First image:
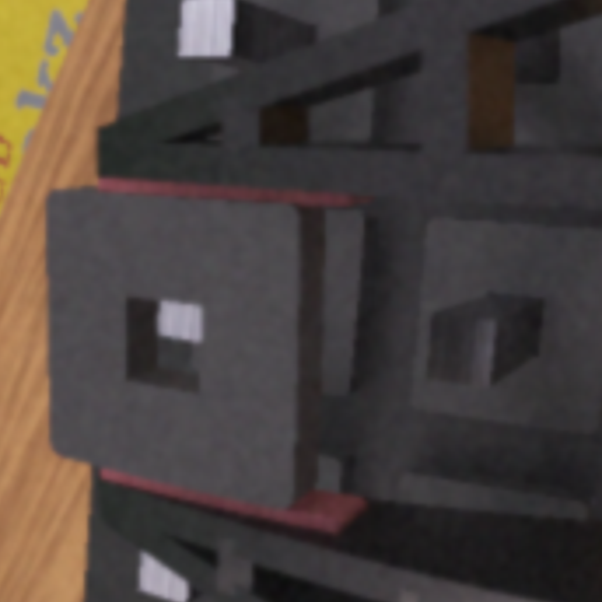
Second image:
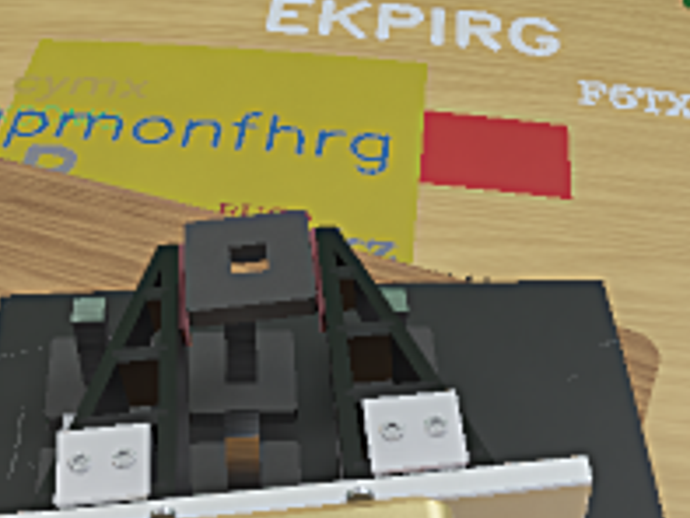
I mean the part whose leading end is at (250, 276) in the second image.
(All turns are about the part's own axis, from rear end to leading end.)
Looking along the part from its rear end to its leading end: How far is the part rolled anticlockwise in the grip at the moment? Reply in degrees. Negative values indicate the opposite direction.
0

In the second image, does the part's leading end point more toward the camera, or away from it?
away
